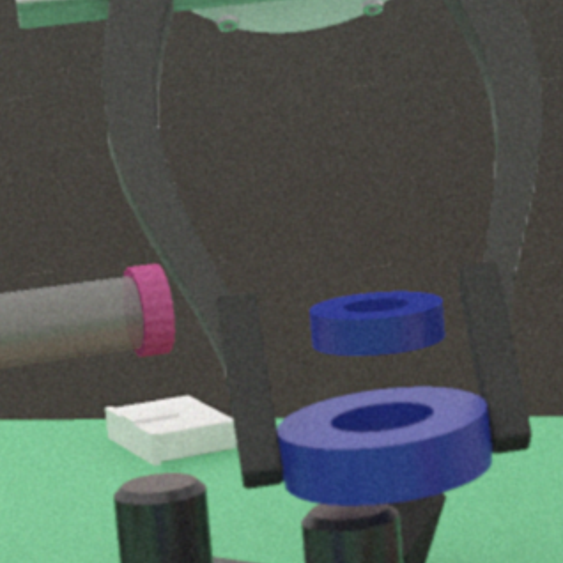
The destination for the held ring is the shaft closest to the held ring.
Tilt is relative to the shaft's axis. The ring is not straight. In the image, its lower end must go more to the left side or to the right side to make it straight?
left

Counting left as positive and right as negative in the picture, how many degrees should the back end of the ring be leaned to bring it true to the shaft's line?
-2°

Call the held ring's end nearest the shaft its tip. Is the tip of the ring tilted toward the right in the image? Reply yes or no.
yes

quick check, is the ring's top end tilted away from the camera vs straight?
no

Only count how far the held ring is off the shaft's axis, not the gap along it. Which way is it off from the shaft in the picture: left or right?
Right

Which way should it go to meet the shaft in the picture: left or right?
Left

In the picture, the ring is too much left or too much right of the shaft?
Too much right

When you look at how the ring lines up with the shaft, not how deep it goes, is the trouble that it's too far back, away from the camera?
Yes
